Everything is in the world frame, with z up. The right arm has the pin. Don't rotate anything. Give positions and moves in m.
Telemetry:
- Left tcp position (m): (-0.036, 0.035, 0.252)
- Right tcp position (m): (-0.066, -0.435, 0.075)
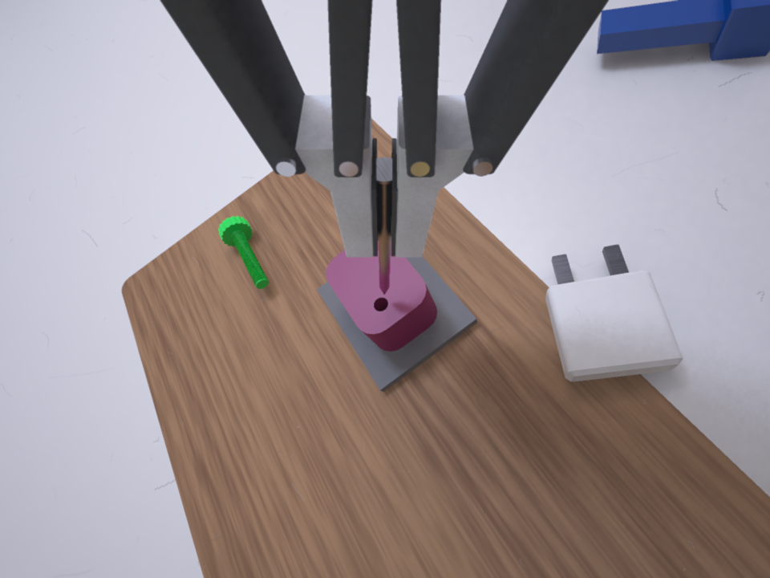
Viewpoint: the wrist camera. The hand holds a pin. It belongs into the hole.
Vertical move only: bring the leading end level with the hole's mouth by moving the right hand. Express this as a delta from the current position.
(0.000, 0.000, -0.006)
